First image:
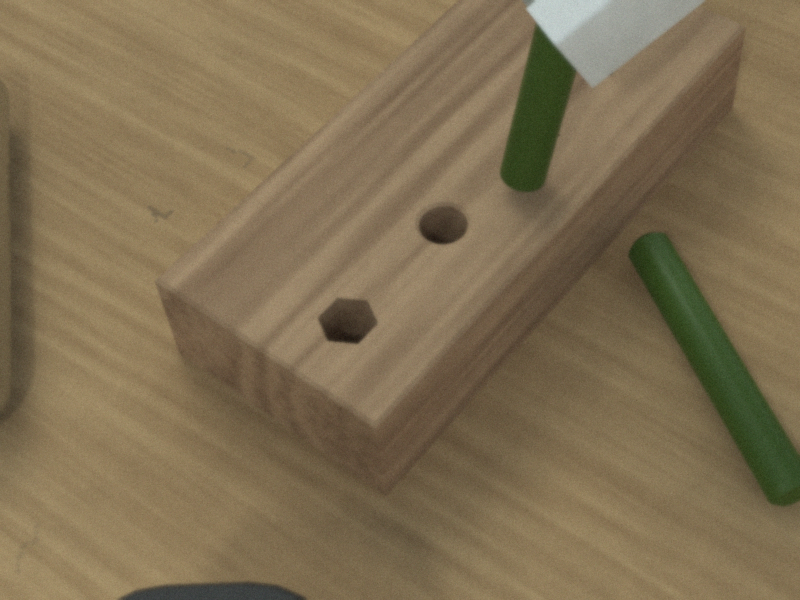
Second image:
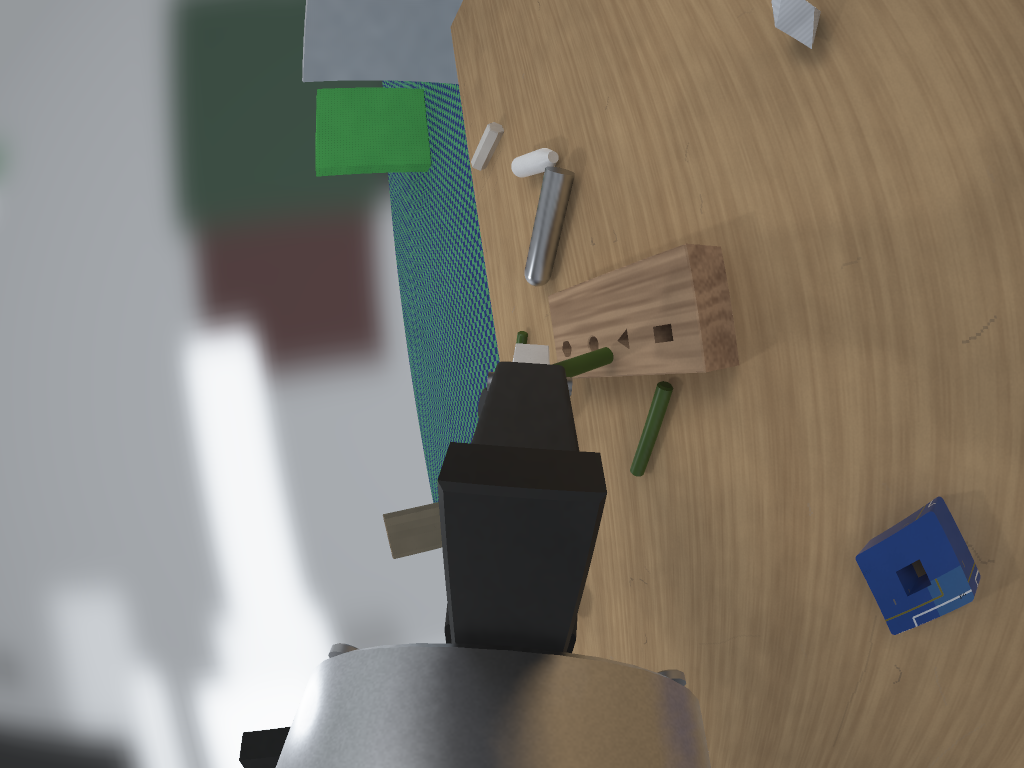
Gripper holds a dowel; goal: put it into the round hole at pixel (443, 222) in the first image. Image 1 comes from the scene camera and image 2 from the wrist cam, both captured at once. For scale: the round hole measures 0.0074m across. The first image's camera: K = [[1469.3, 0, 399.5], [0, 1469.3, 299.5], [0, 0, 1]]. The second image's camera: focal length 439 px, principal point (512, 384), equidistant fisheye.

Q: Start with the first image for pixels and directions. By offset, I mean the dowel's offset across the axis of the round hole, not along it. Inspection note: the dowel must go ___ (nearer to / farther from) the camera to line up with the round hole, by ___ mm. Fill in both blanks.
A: Nearer to, 6.7 mm

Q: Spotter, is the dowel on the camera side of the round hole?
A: No

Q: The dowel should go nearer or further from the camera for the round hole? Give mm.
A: Nearer, 6.7 mm.

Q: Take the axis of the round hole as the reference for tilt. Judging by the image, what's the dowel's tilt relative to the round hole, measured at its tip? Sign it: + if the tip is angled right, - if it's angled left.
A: -10°

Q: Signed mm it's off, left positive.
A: -12.1 mm

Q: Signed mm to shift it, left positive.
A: 12.1 mm
